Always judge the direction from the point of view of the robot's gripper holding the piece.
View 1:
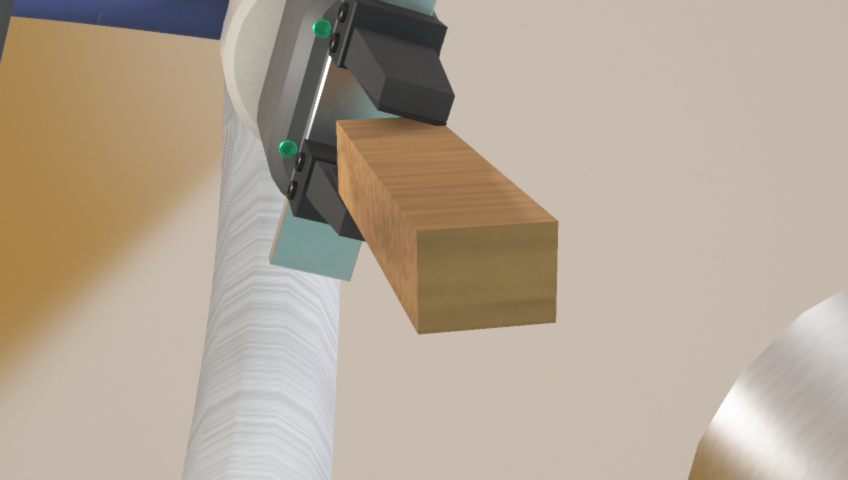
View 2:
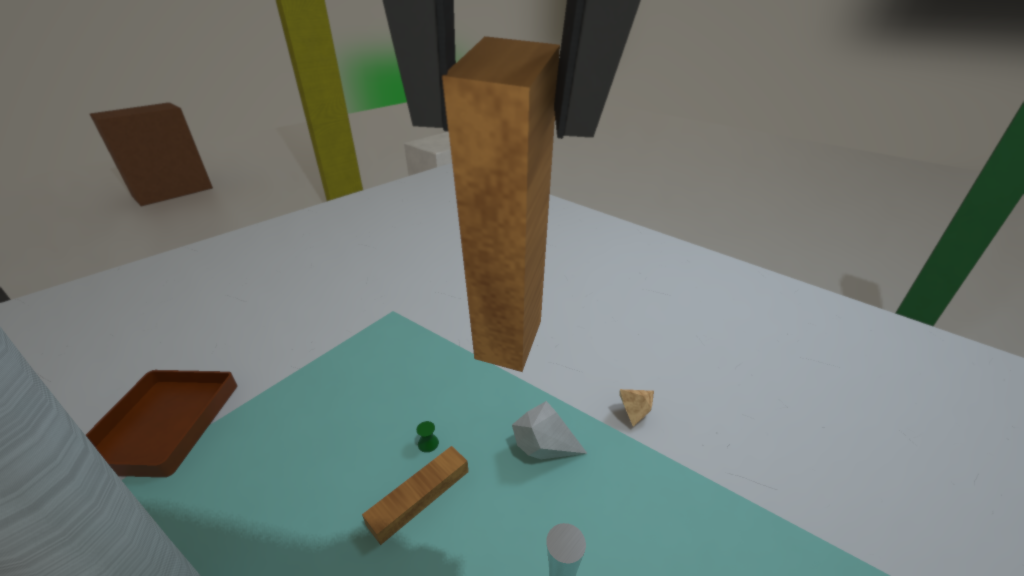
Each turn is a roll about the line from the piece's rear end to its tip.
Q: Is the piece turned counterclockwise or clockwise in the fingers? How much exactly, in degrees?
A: Clockwise, 17.5°

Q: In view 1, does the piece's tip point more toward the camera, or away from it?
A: Toward

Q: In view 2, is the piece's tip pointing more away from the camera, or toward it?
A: Away
